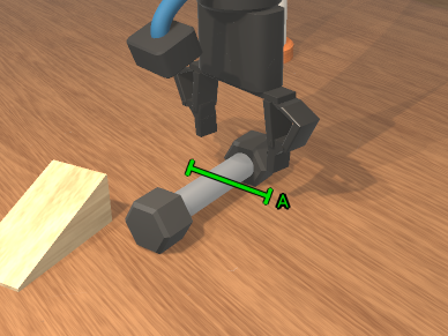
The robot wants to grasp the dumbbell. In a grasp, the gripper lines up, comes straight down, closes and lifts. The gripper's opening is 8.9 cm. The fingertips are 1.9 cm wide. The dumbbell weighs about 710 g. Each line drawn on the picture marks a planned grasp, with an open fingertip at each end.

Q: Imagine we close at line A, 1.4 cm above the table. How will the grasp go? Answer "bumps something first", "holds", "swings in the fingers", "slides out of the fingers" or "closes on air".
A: holds
